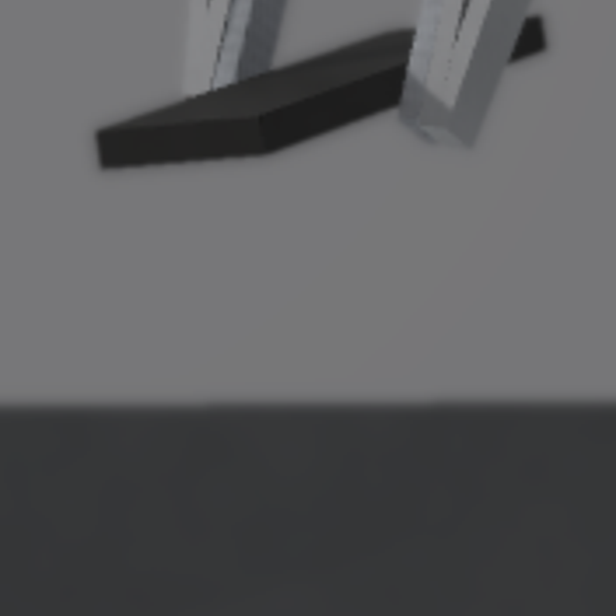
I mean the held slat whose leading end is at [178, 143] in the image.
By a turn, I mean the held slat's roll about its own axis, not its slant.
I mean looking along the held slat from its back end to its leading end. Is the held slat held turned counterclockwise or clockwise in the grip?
clockwise
